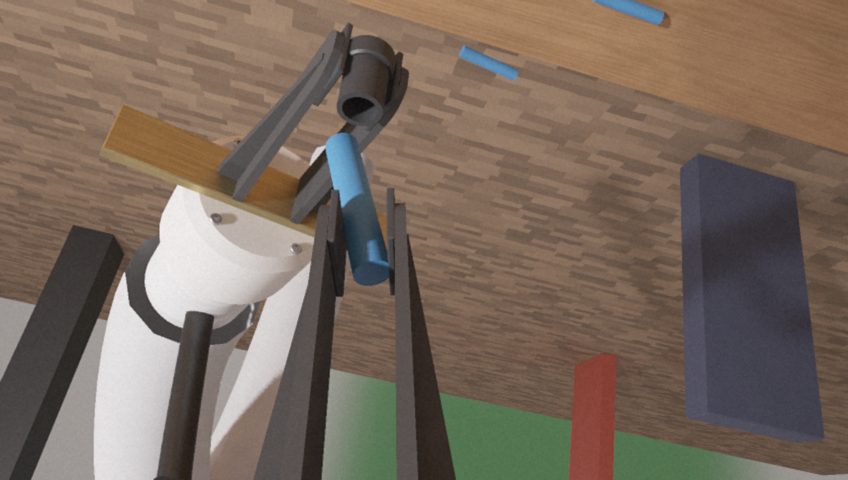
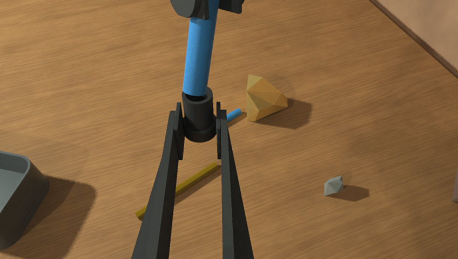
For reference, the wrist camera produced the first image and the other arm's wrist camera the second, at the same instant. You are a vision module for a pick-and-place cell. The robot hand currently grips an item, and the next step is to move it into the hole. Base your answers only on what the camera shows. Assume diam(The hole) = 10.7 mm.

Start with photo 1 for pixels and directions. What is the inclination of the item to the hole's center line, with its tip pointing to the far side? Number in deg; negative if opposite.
14
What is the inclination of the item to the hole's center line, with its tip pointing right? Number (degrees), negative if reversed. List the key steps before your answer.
Tip at [341, 146]
50 mm back along its center line: [372, 271]
If it were straight, that would be at [313, 293]
The difference has a component of 52.9 px right
At about 3.96 px/mm, that's 52.9 / 3.96 = 13.4 mm
Its back end leans asin(13.4 / 50) = 16° that way, so its tip points left
Final answer: -16
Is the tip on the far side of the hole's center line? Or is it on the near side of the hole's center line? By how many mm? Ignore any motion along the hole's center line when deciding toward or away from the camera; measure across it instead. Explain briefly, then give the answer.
Photo 1: tip at [341, 146], hole at [359, 109]
Photo 2: tip at [194, 91], hole at [197, 94]
Let g be the gap along the axis, d the offset away from photo 1's camera, and s the offset to the right in photo 1
s ≈ -3.2 mm
In photo 1 it looks 11.6 mm out along the axis: 0.73 g + 0.68 d + 0.01 s = 11.6
In photo 2 it looks 1.2 mm out along the axis: 0.78 g - 0.61 d + 0.16 s = 1.2
Solving: g = 8.5 mm, d = 8.0 mm
Final answer: 8.0 mm to the far side
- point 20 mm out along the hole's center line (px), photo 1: [350, 161]
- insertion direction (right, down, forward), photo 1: [0.08, -0.84, 0.53]
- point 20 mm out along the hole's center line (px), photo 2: [193, 55]
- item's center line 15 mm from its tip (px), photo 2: [198, 55]
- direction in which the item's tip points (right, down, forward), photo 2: [-0.16, 0.88, 0.44]
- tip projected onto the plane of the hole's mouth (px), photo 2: [196, 106]
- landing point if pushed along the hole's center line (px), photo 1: [345, 125]
